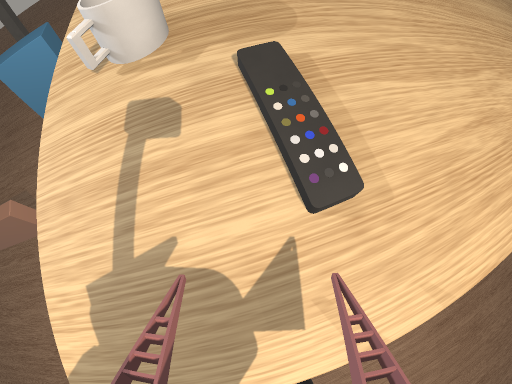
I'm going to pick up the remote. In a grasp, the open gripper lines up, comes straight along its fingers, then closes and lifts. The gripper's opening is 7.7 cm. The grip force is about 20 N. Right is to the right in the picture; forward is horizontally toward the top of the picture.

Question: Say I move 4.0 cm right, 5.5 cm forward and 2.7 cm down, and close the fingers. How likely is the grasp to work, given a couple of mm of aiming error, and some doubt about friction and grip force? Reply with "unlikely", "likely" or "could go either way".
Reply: unlikely
